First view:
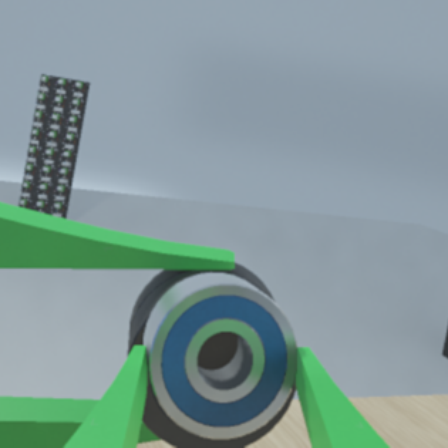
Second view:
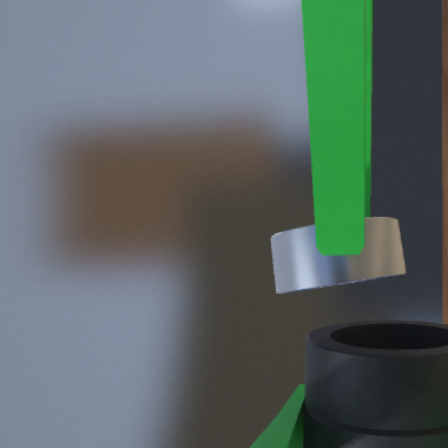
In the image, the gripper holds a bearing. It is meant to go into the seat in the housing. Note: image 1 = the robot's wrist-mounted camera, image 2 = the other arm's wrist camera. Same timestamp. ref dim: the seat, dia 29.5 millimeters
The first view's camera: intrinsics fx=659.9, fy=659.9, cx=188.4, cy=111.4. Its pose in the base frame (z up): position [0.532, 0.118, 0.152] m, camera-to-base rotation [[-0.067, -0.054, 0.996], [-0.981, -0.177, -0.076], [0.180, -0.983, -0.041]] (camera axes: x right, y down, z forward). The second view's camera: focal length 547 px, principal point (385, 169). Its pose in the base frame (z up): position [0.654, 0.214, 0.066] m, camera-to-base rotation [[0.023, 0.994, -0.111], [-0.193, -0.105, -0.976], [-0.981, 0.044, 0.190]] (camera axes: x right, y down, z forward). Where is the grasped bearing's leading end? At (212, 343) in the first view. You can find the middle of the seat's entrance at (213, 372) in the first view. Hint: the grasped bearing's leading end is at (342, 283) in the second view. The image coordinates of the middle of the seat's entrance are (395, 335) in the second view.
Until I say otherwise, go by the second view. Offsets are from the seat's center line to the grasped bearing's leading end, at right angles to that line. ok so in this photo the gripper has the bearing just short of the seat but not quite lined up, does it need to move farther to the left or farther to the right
farther to the right

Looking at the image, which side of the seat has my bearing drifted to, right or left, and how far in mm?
Left, 12.2 mm

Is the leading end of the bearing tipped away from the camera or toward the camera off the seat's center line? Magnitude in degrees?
Toward, 6°

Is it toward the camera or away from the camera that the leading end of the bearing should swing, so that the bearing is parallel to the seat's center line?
Away

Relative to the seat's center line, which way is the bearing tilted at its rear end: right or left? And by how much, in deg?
Left, 9°

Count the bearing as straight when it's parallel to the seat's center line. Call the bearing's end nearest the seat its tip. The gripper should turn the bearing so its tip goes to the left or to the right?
So the tip goes to the left.
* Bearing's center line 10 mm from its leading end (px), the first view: (222, 357)
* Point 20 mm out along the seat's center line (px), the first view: (223, 421)
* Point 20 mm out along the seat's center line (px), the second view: (396, 244)
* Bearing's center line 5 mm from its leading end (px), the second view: (339, 261)
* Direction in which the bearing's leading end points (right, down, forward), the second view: [0.15, 0.97, -0.20]
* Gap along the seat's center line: 11.3 mm
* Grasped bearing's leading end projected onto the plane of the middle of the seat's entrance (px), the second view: (341, 335)
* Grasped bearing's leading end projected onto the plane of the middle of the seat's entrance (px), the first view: (207, 321)

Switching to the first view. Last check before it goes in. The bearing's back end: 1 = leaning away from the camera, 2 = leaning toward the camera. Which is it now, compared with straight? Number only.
2

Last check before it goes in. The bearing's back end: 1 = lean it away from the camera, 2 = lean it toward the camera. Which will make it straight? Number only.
1
